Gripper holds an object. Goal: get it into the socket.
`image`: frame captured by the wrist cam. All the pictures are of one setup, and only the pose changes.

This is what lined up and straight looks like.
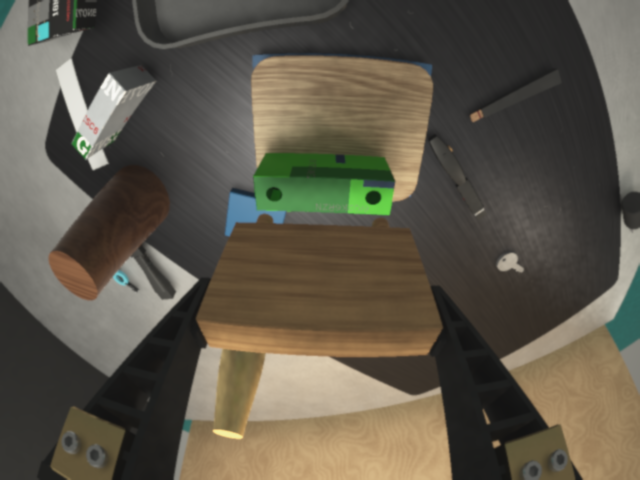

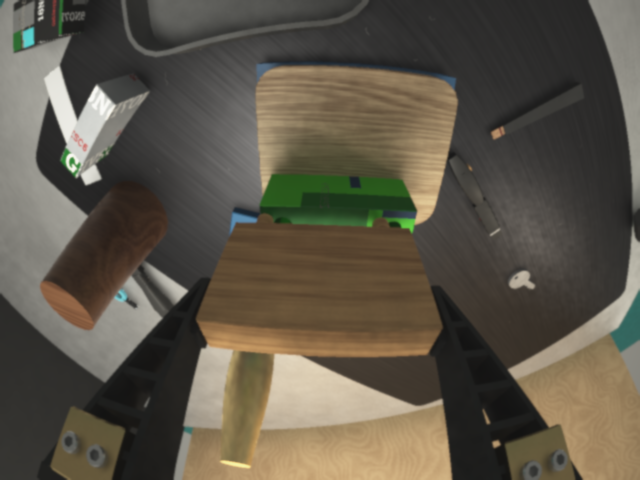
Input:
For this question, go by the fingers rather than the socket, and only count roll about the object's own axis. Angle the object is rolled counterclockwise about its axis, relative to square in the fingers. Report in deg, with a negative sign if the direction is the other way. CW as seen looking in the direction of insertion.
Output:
0
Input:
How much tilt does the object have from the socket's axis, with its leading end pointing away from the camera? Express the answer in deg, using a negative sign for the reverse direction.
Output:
0
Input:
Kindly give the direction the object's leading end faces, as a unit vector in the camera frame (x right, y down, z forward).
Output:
[0.03, -0.61, 0.79]

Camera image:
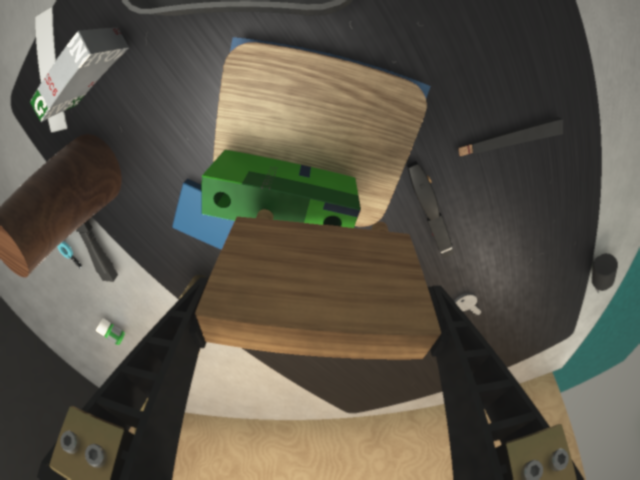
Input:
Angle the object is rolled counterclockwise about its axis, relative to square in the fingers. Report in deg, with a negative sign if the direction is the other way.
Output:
-5
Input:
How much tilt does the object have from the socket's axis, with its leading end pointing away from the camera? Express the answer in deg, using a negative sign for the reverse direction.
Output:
0
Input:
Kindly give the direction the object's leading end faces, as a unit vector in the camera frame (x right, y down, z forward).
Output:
[0.03, -0.61, 0.79]

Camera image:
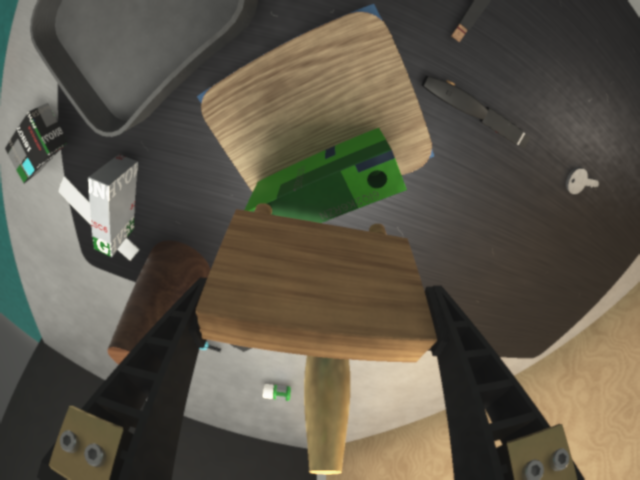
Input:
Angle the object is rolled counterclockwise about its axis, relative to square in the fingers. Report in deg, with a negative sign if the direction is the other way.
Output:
-10
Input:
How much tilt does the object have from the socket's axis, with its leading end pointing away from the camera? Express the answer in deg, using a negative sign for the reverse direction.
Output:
-2
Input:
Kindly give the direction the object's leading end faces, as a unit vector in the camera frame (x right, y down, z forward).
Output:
[0.02, -0.64, 0.77]
